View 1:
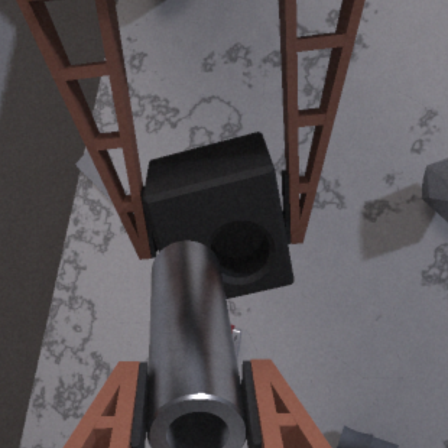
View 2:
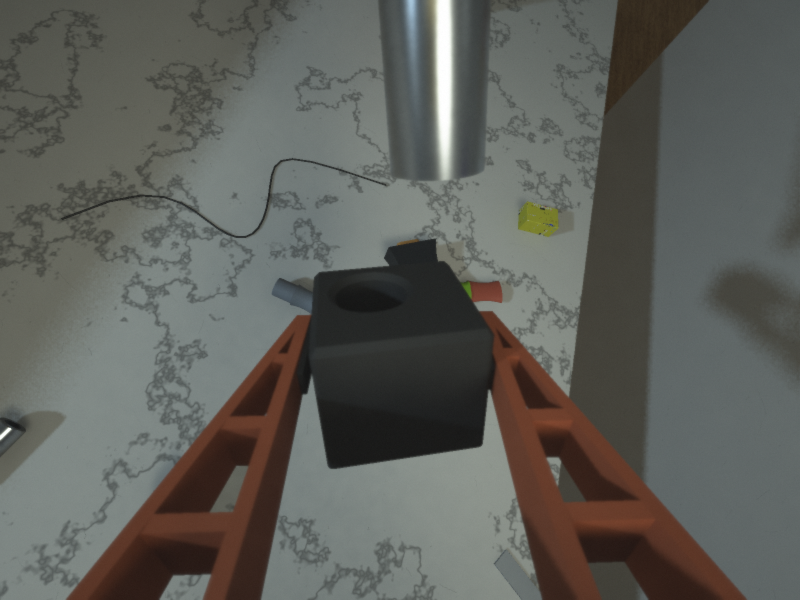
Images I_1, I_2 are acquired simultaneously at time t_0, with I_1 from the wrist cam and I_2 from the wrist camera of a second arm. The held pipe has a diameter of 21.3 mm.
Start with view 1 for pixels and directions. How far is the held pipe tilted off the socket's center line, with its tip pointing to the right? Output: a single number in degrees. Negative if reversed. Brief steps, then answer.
Tip at (186, 272)
50 mm back along its center line: (193, 374)
If it were straight, that would be at (185, 374)
The difference has a component of 8.0 px to the right
At about 4.23 px/mm, that's 8.0 / 4.23 = 1.9 mm
Its rear end leans asin(1.9 / 50) = 2° that way, so its tip points to the left
=> -2
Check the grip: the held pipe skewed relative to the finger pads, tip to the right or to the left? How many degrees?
2° left
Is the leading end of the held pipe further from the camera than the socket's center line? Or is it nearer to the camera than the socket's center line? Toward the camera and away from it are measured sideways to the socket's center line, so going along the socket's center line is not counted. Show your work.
View 1: tip at (186, 272), socket at (240, 253)
View 2: tip at (437, 169), socket at (370, 290)
Let g be the gap along the axis, d the offset away from view 1's camera, and s the offset to the right in view 1
s ≈ -18.6 mm
In view 1 it looks 2.9 mm out along the axis: 0.45 g + 0.89 d + 0.08 s = 2.9
In view 2 it looks 26.4 mm out along the axis: 0.89 g + 0.46 d + 0.05 s = 26.4
Solving: g = 38.1 mm, d = -14.3 mm
=> Nearer
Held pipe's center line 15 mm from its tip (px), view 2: (435, 96)
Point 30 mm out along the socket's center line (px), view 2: (363, 192)
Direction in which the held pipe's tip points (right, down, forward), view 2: [0.06, 0.87, 0.49]
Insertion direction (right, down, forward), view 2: [0.03, 0.87, 0.49]
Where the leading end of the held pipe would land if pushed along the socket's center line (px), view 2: (434, 313)
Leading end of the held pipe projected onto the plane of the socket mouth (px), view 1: (186, 221)
